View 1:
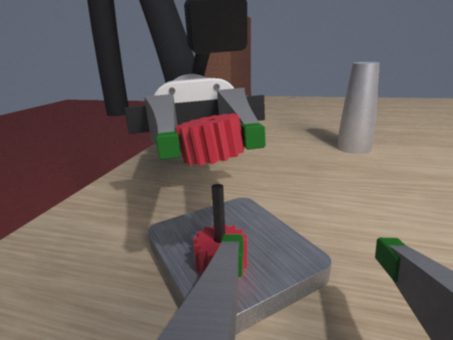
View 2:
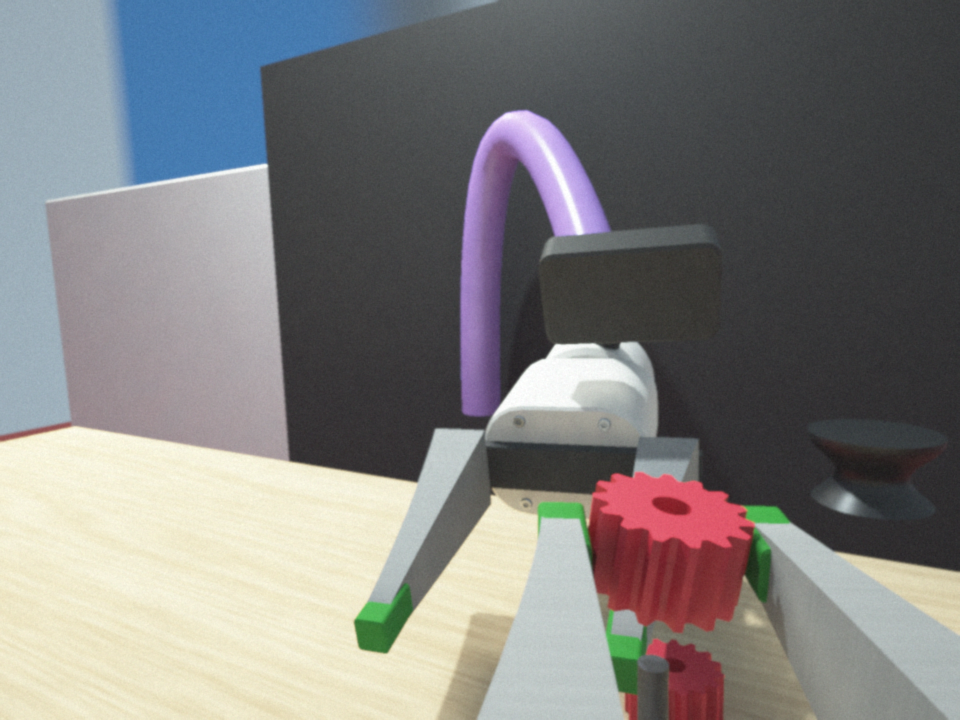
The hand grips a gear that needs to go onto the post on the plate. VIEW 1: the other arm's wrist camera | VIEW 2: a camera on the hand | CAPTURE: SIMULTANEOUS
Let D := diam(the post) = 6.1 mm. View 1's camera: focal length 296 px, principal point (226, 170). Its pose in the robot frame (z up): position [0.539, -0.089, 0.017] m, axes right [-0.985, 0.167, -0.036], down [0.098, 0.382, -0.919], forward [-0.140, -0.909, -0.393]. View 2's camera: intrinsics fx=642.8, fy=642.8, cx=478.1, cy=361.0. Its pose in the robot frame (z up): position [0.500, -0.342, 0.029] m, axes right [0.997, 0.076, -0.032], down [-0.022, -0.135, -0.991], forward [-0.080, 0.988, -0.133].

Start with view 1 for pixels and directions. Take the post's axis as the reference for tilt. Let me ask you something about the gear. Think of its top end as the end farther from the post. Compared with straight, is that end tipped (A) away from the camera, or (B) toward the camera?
A
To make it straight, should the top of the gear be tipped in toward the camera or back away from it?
It should be tipped 6 degrees in toward the camera.
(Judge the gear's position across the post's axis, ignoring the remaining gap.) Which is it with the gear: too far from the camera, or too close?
Too close to the camera, 0.6 mm.
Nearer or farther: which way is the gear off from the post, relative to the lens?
Nearer
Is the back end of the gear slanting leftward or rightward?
It slants leftward.
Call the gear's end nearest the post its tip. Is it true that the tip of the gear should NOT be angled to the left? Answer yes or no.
no
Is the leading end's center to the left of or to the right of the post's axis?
Left
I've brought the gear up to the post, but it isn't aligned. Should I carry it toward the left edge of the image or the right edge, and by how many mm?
The right edge, 0.8 mm
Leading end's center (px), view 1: (214, 155)
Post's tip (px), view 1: (217, 186)
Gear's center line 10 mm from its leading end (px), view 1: (209, 134)
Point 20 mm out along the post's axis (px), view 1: (215, 148)
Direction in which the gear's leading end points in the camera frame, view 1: [0.18, 0.94, 0.30]
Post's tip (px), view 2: (652, 663)
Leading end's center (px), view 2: (657, 582)
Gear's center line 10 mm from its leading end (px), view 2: (665, 537)
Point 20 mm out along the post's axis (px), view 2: (653, 568)
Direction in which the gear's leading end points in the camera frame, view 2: [-0.09, 0.96, 0.26]
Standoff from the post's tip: 16.7 mm
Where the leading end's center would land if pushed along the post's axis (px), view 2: (656, 661)
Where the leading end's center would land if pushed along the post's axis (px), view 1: (215, 186)
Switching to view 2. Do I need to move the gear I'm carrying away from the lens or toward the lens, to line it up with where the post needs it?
I need to move it toward the lens.
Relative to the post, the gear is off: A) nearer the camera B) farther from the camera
B
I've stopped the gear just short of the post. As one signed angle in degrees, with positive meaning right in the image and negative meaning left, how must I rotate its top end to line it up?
-9°
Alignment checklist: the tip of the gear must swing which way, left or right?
right
